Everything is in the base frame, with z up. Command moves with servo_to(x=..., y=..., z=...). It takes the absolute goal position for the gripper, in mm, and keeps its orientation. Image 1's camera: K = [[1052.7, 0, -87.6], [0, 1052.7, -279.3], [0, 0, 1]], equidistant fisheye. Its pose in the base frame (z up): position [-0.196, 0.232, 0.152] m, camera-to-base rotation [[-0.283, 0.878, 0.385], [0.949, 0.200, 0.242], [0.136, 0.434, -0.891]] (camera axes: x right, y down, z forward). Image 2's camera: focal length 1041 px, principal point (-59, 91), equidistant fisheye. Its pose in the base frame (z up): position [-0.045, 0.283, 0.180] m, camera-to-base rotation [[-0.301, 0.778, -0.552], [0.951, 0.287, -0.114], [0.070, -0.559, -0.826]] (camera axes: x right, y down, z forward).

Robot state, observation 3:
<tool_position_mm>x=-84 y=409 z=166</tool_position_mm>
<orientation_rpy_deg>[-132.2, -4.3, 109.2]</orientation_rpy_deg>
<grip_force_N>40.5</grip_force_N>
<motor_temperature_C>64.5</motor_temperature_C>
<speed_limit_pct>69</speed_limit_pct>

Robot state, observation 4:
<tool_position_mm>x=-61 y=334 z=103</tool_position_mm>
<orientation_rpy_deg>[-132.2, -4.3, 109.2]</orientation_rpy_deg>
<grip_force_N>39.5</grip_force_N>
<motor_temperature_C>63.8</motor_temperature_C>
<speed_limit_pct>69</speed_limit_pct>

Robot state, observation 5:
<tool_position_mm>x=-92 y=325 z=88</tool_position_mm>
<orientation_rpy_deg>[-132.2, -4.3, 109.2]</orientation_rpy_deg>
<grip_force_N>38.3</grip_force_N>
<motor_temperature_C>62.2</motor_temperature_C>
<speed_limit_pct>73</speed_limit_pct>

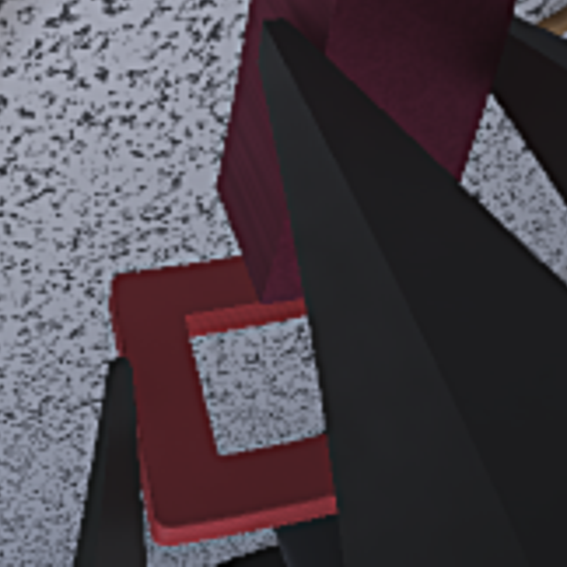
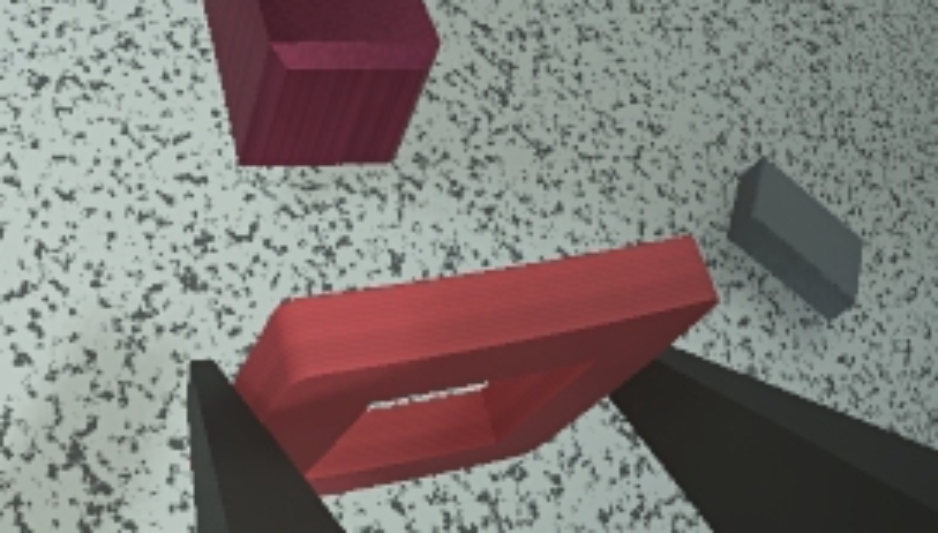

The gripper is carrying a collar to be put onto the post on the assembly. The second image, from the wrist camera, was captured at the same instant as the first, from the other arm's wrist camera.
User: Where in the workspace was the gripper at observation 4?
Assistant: x=-61 y=334 z=103
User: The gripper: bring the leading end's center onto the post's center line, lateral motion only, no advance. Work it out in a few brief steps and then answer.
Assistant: Now at x=-92 y=325 z=88
Move by x=1 y=-4 z=3
x: -92 + 1 = -91
y: 325 - 4 = 321
z: 88 + 3 = 91
Answer: servo_to(x=-91, y=321, z=91)
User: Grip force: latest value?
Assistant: 38.3 N
